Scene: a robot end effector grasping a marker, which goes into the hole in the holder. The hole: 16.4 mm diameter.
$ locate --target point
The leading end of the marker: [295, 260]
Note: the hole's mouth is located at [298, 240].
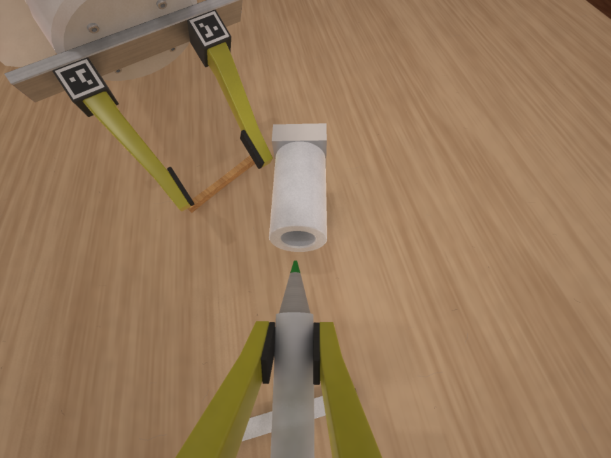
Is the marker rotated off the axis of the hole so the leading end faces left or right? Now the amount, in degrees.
1° left
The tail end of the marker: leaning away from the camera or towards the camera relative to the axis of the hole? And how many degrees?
7° away
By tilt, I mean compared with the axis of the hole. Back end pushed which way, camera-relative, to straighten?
Toward the camera.
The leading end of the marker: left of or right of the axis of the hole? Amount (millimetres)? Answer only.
0.9 mm left
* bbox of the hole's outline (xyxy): [280, 231, 315, 247]
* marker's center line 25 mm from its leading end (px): [294, 318]
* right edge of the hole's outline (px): [315, 240]
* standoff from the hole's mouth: 11.3 mm
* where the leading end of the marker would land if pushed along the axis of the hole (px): [296, 238]
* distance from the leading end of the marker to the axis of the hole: 1.8 mm
